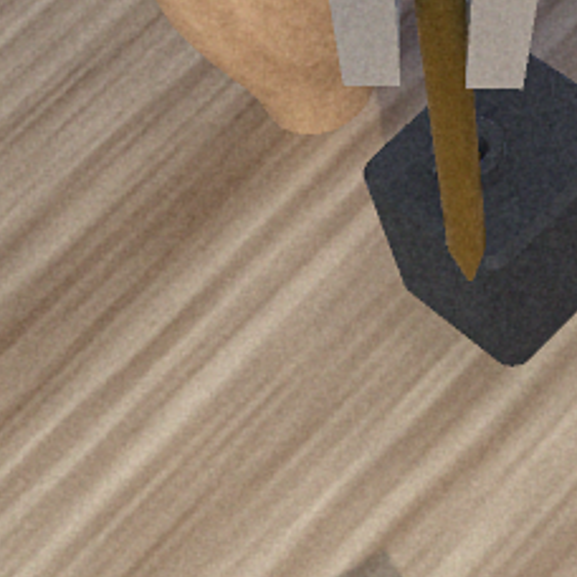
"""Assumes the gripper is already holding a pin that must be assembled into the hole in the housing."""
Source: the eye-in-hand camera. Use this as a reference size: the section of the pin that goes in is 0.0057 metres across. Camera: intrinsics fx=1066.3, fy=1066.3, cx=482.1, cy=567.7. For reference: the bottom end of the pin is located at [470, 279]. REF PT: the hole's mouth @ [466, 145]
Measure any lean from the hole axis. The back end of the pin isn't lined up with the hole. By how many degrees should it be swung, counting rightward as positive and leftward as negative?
-5°
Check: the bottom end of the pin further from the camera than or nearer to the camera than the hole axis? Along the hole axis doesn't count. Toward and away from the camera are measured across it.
Nearer
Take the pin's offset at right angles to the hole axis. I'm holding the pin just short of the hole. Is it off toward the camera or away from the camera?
It's off toward the camera.
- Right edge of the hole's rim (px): [486, 140]
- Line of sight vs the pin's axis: 36°
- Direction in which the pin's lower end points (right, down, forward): [0.06, 0.35, 0.94]
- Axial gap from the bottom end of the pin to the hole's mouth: 1.4 mm
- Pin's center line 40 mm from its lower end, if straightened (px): [417, 84]
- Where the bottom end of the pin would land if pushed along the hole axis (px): [472, 284]
